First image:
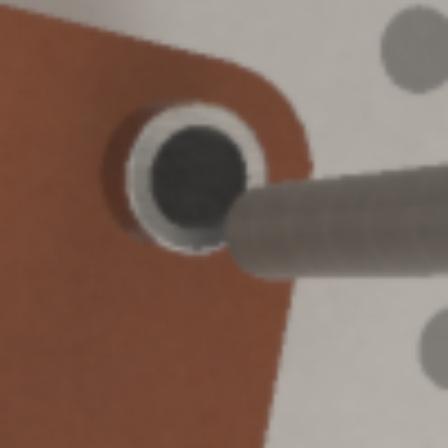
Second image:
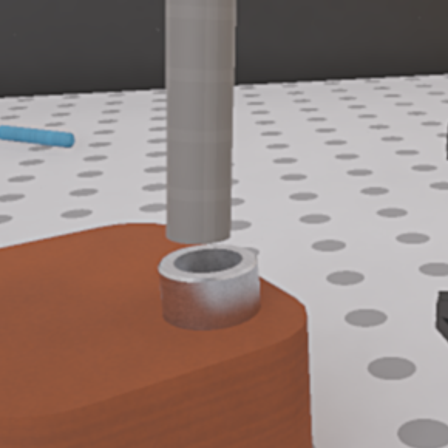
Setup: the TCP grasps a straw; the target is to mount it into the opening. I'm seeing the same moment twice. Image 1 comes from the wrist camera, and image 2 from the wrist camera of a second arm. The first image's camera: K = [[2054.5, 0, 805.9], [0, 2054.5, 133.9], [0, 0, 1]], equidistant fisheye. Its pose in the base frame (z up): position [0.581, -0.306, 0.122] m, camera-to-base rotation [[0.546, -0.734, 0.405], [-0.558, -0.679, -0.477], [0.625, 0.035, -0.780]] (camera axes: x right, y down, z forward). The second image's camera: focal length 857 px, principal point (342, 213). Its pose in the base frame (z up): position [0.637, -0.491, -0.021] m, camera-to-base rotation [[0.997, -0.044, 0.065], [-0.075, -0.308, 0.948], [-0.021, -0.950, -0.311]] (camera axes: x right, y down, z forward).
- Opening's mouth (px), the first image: (199, 178)
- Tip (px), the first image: (268, 231)
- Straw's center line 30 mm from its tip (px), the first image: (411, 222)
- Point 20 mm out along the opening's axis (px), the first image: (281, 189)
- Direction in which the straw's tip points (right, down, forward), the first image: [-0.63, 0.07, 0.78]
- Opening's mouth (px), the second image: (208, 260)
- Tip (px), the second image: (198, 235)
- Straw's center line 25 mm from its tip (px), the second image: (200, 56)
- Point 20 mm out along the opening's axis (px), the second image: (198, 130)
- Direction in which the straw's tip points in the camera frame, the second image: [-0.05, 0.97, 0.24]
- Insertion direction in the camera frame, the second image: [0.02, 0.95, 0.31]
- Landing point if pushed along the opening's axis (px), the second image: (201, 277)
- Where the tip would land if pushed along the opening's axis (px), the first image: (242, 227)
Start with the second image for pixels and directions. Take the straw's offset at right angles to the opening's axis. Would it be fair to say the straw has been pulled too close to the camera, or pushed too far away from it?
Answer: pulled
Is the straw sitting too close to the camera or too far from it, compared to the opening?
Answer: Too close
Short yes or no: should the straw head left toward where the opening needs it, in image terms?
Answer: No
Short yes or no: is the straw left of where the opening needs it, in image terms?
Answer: Yes
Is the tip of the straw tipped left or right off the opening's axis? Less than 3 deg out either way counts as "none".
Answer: Left
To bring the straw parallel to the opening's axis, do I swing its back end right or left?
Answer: Left
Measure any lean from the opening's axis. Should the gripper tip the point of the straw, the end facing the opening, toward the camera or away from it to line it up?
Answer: Away from it
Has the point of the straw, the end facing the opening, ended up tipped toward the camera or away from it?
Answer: Toward the camera
